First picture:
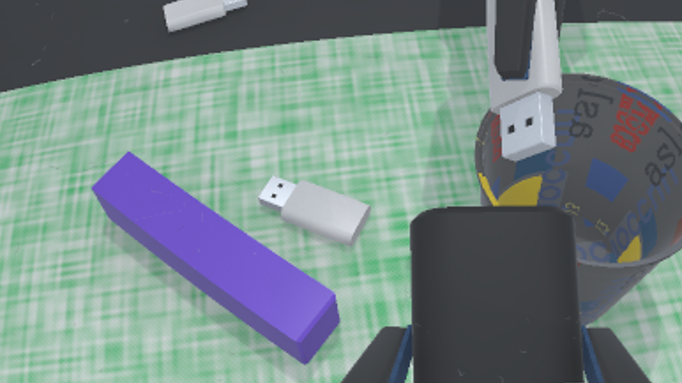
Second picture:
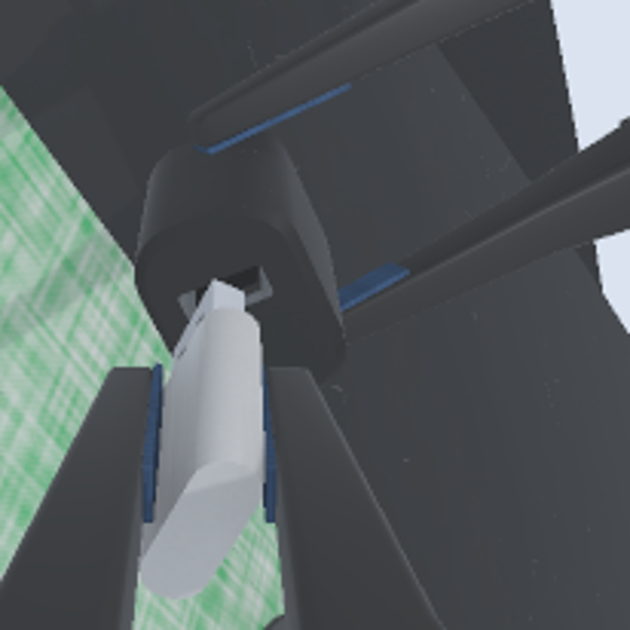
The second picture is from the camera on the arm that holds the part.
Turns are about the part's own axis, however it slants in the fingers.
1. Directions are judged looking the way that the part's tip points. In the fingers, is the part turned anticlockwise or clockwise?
Clockwise
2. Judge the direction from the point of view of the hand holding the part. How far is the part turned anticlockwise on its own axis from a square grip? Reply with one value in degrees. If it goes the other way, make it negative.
-26
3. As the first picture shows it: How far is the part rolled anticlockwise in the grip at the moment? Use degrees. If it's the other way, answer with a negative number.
26
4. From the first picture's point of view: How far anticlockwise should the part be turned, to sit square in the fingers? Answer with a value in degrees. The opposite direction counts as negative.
-26
